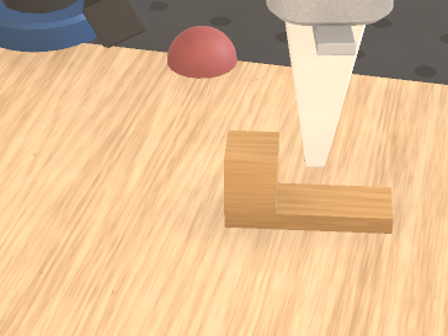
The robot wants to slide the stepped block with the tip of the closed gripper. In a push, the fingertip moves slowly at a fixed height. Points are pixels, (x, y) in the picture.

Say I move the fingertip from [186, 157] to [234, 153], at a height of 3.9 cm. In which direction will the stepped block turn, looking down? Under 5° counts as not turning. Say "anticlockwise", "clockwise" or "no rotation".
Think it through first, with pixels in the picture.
In the picture, it goes mostly right.
The center of mass is at [280, 189]. Projected to the push's height, it's at [281, 153].
The push's line passes through the center of mass.
Pushing right, through the center of mass, slides it with almost no turn.
Answer: no rotation
